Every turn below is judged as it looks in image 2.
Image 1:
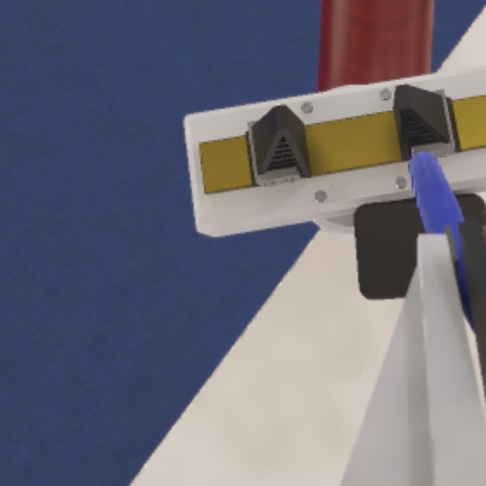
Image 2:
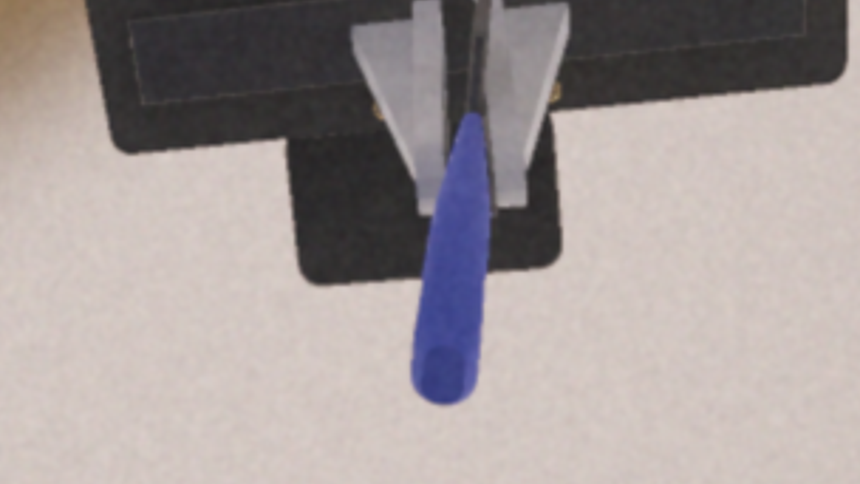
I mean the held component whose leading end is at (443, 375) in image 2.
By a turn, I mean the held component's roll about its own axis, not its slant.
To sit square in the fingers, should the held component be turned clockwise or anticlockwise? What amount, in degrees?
10 degrees anticlockwise
